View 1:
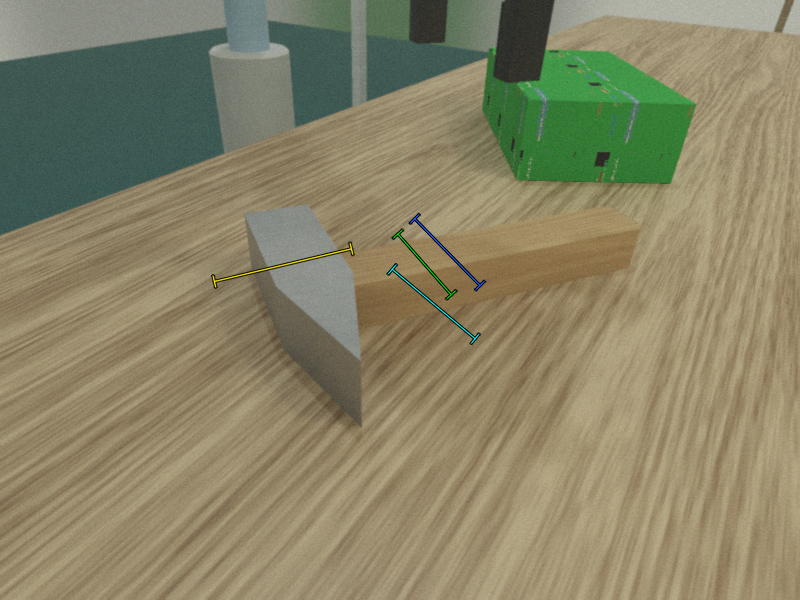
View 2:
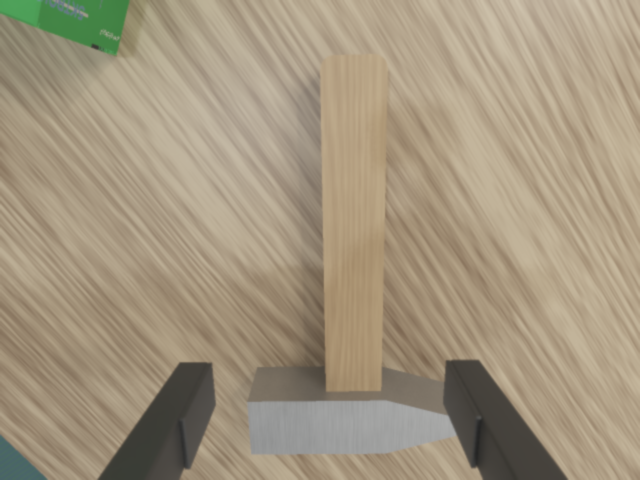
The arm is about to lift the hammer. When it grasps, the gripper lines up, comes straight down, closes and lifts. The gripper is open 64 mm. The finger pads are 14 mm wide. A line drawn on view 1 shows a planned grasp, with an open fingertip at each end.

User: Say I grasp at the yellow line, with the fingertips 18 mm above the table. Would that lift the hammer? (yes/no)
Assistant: yes
